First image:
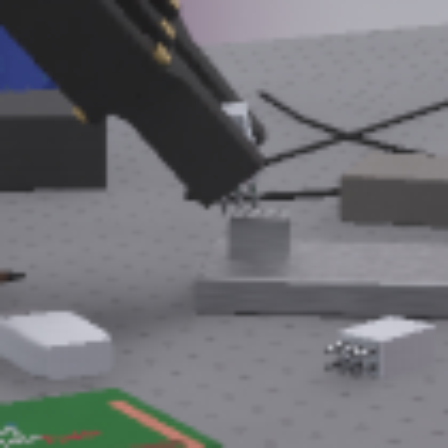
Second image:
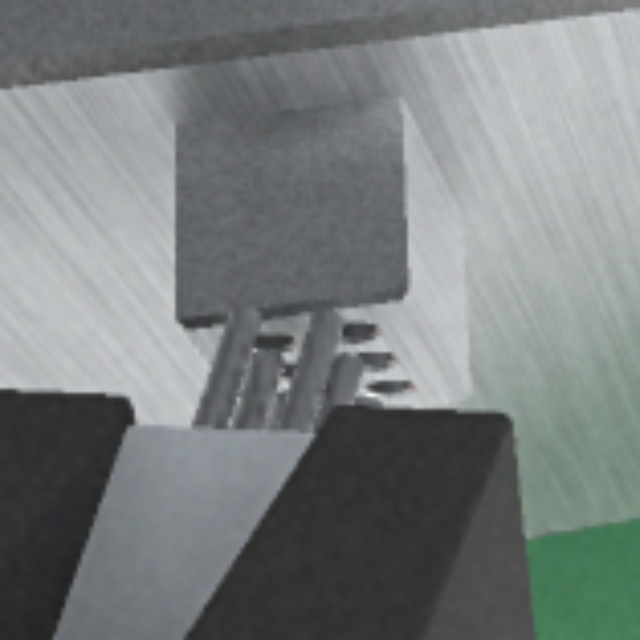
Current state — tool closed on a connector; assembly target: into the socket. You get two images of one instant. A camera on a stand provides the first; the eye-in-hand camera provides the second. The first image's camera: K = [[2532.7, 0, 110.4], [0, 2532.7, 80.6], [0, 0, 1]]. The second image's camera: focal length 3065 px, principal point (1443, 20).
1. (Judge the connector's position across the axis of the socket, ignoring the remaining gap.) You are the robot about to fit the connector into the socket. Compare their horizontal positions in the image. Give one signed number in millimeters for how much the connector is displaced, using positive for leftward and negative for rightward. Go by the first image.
+4.4 mm
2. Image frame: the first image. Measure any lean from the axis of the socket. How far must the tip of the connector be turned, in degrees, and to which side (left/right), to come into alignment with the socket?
11.3 degrees, left
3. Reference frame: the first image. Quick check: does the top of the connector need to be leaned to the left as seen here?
No.
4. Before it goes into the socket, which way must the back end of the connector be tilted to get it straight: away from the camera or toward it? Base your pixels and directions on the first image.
The back end must be tilted 12.8° away from the camera.
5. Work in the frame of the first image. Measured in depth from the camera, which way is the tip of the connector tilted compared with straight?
Away from the camera
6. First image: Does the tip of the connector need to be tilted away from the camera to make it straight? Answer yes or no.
no
